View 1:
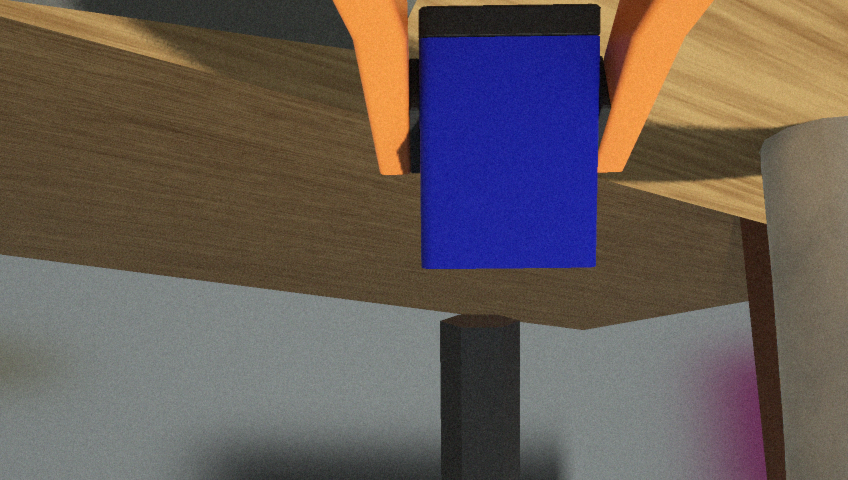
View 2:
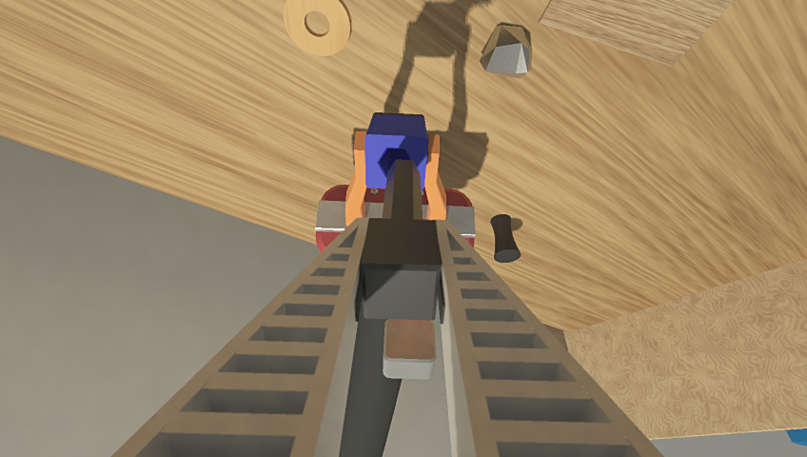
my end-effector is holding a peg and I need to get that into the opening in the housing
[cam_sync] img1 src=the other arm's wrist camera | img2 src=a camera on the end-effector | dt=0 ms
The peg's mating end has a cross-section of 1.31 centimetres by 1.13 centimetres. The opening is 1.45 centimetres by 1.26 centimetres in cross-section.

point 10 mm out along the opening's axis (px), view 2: (395,172)
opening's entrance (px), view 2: (395,163)
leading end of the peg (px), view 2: (403,173)
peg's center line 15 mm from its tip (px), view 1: (480,410)
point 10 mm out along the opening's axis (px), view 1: (501,316)
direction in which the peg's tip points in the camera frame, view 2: [0.01, -0.56, 0.83]
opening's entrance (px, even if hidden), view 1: (501,255)

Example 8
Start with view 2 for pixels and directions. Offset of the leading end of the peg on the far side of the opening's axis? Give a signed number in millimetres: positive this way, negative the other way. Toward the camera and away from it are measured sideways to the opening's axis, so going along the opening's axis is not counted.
-0.2
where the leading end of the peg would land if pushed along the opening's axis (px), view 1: (479,255)

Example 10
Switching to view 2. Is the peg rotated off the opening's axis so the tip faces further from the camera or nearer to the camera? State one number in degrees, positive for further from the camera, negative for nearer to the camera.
-3
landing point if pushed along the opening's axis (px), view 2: (404,163)
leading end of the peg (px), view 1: (479,320)
